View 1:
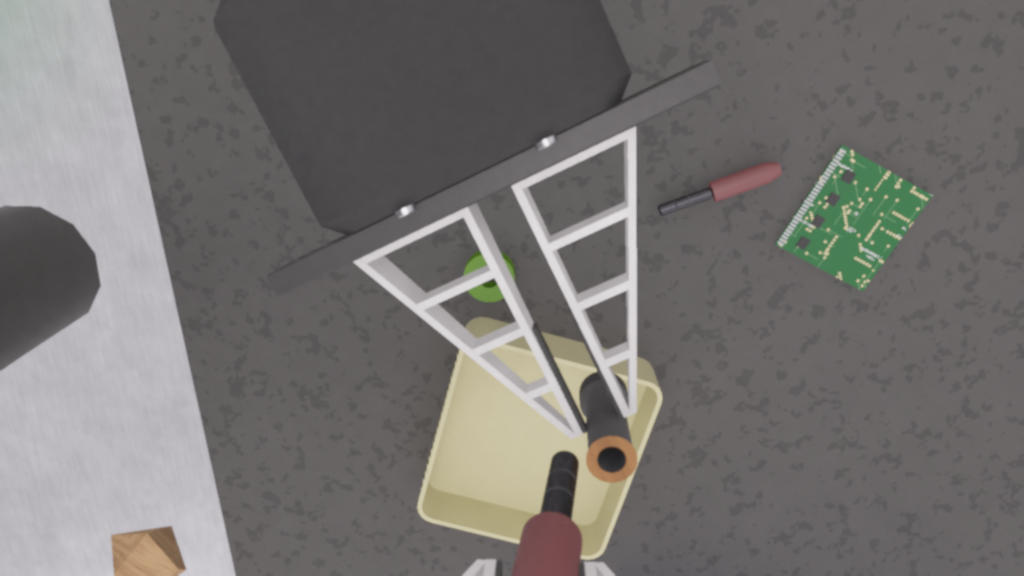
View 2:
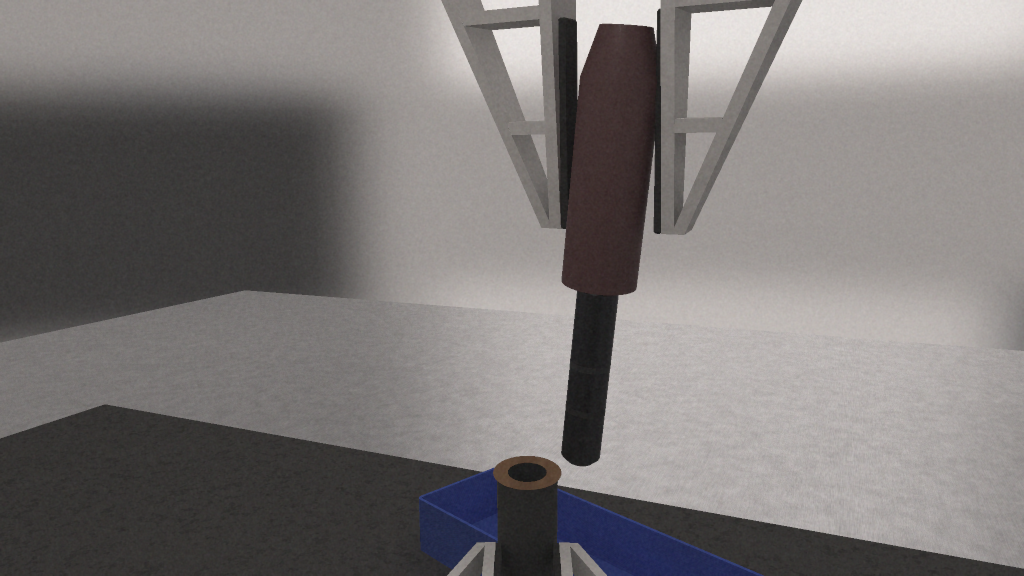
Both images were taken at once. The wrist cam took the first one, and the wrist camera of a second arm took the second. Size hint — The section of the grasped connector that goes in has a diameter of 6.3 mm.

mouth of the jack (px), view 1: [611, 459]
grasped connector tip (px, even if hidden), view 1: [565, 461]
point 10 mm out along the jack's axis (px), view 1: [614, 481]
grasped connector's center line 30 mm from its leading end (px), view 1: [551, 539]
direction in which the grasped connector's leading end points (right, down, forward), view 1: [0.15, -0.25, 0.96]
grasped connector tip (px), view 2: [579, 459]
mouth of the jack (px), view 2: [527, 472]
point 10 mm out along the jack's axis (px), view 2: [527, 419]
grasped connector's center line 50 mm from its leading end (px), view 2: [613, 150]
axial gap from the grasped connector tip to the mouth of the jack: 6 mm
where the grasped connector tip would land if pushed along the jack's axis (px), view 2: [579, 493]
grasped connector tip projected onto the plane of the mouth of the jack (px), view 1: [565, 448]
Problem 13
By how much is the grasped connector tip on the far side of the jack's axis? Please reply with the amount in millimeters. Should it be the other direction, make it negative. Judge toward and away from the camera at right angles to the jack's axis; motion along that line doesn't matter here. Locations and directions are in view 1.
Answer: -3
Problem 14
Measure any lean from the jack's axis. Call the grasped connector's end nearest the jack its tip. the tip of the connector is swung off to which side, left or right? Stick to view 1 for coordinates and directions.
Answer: right
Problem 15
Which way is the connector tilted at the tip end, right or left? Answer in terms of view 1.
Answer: Right
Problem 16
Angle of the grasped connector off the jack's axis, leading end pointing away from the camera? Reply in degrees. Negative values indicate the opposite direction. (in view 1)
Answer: 1
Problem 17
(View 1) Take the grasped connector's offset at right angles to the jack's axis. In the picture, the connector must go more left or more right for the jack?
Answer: More right
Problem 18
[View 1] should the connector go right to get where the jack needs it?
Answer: yes
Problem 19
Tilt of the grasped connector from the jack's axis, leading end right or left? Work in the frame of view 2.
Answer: left
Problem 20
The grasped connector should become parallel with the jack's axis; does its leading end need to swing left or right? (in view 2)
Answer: right
